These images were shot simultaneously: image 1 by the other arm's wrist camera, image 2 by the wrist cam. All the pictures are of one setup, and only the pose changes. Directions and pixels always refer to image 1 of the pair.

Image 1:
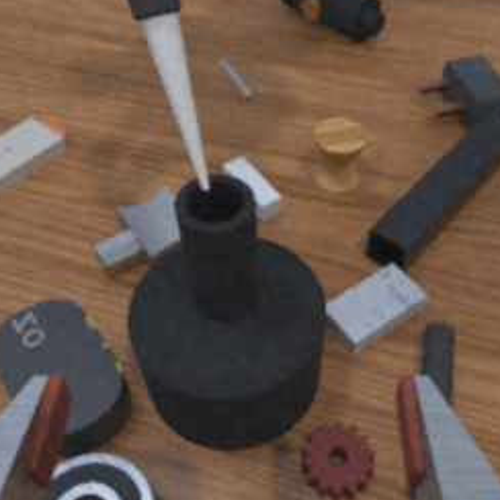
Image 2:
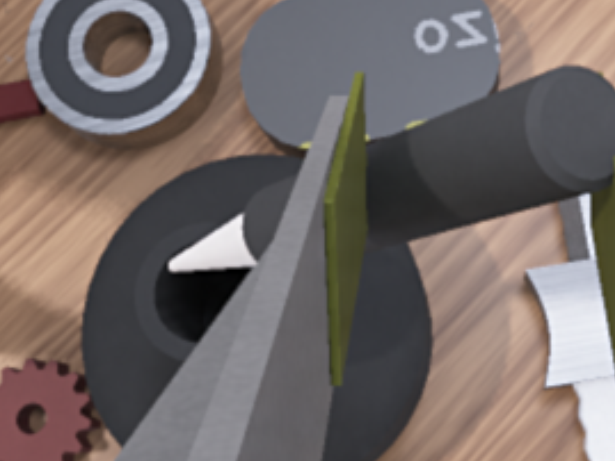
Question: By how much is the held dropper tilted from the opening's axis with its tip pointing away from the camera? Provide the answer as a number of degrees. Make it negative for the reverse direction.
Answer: -30

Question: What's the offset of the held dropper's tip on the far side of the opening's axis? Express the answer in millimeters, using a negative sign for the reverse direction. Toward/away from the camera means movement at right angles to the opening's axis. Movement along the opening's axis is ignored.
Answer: -3.9

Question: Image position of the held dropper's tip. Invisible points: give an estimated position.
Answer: [206, 188]

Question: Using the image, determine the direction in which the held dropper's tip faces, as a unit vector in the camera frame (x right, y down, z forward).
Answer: [0.21, 0.90, 0.37]

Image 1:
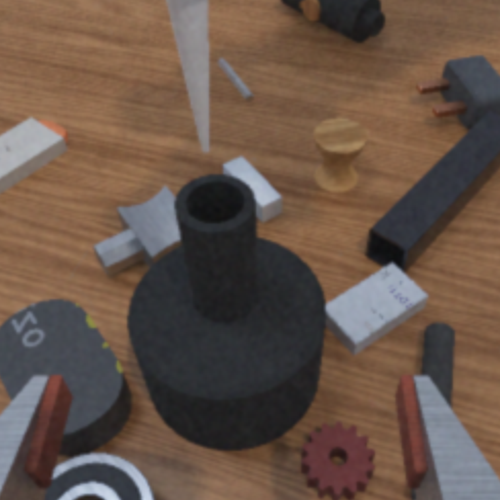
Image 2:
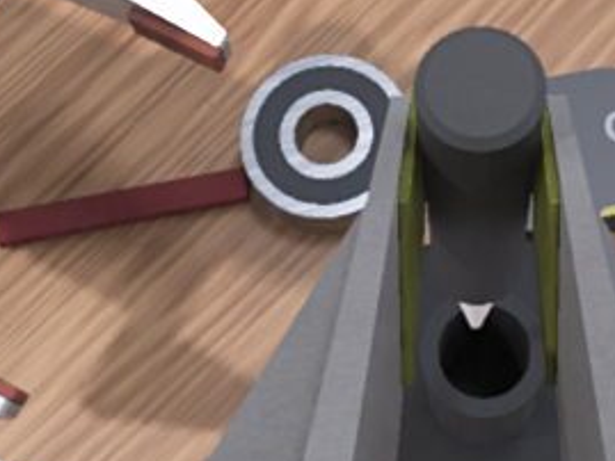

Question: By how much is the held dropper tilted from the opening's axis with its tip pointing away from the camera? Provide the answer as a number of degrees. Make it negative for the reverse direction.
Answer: 0

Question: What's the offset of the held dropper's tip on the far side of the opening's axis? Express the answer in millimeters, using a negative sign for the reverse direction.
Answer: -1.8

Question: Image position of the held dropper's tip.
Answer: [205, 150]

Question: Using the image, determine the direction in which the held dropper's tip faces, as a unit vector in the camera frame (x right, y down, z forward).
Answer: [0.00, 0.64, 0.77]

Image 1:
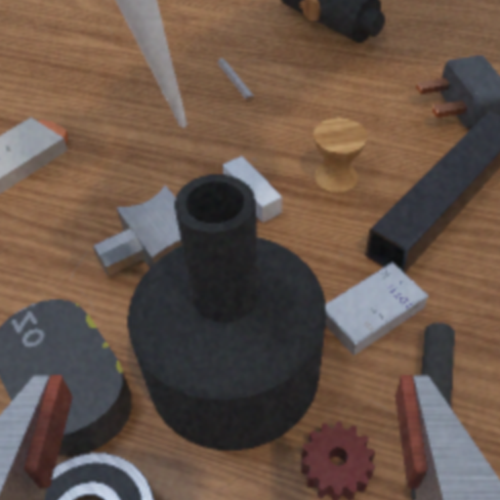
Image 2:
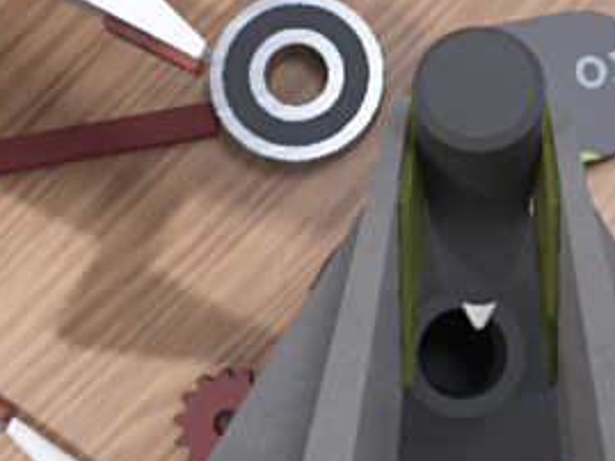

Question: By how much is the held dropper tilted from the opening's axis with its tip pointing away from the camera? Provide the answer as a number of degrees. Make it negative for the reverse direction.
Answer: 5

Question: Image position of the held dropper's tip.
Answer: [183, 124]

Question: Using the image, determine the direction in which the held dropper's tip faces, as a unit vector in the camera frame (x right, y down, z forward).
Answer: [0.13, 0.53, 0.84]

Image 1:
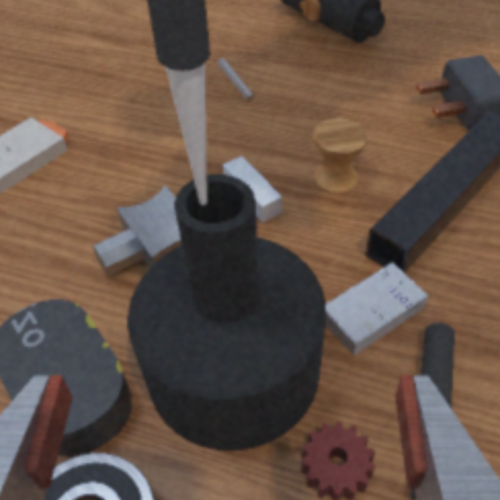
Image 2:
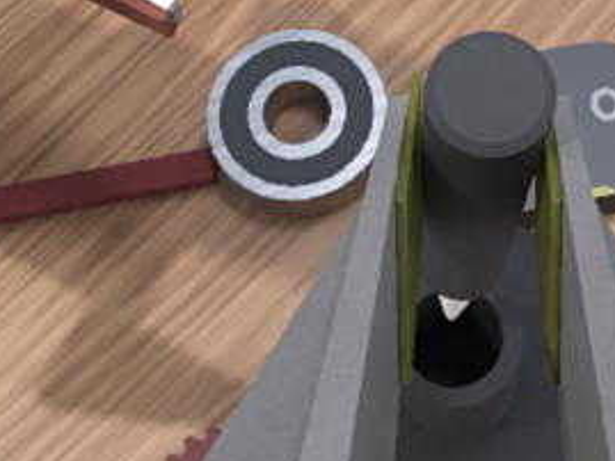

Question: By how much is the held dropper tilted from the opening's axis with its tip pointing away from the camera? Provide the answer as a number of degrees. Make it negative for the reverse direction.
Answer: -3

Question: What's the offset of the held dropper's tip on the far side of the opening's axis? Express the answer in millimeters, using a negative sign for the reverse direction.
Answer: -1.3

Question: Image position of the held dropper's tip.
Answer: [203, 202]

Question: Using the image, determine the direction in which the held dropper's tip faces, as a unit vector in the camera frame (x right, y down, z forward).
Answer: [0.00, 0.67, 0.74]

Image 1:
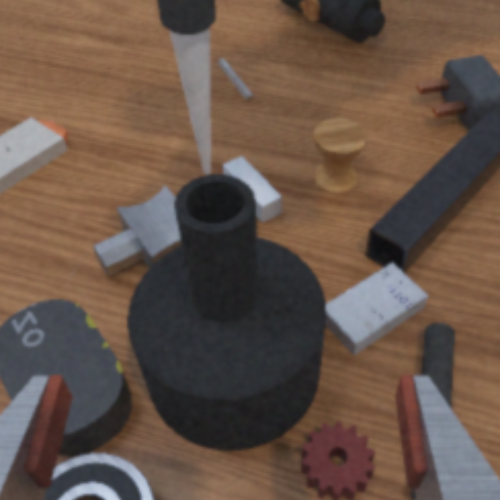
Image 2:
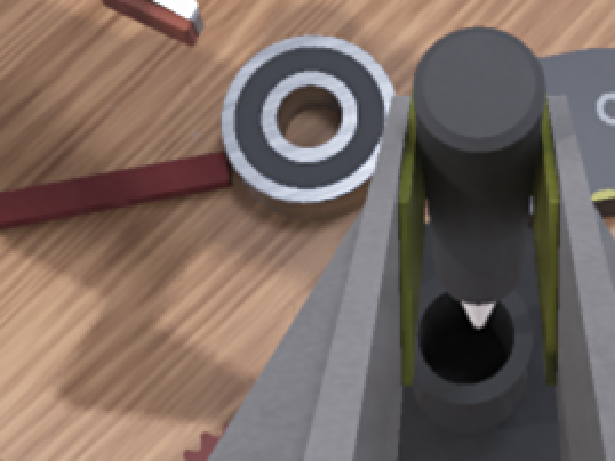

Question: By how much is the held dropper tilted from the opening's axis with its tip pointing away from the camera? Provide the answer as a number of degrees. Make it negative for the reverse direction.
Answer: 0

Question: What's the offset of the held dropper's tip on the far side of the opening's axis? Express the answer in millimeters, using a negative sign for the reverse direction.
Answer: 1.9

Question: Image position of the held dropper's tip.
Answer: [207, 172]

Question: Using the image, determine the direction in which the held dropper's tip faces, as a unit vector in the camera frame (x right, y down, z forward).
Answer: [0.00, 0.64, 0.77]
